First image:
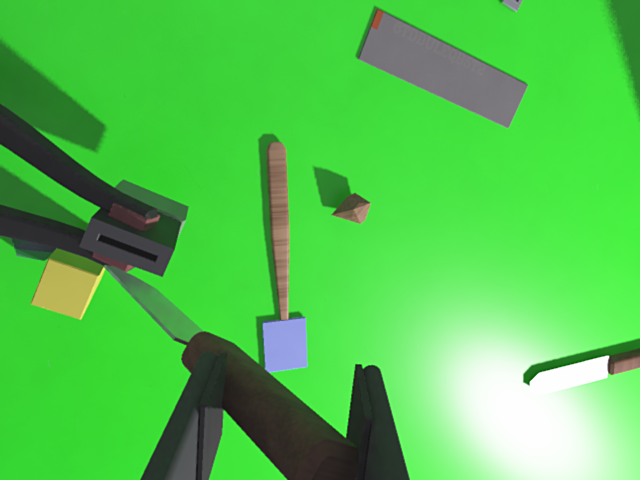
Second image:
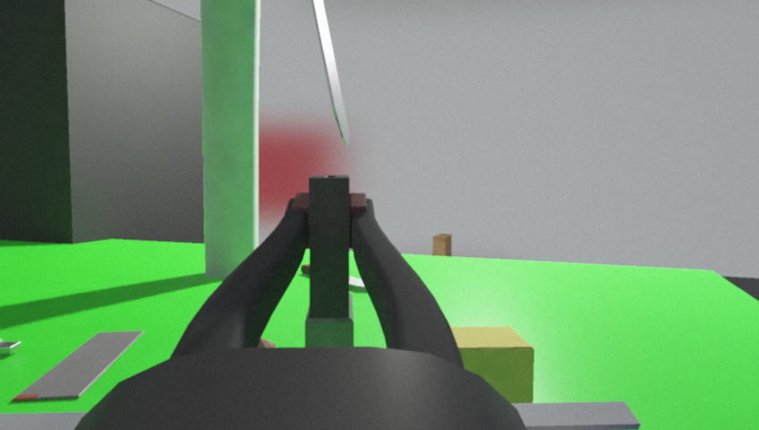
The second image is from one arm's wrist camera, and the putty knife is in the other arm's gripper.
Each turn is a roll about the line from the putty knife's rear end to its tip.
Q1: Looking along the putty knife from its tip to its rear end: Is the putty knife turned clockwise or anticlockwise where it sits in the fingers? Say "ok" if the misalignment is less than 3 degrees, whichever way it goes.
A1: Anticlockwise
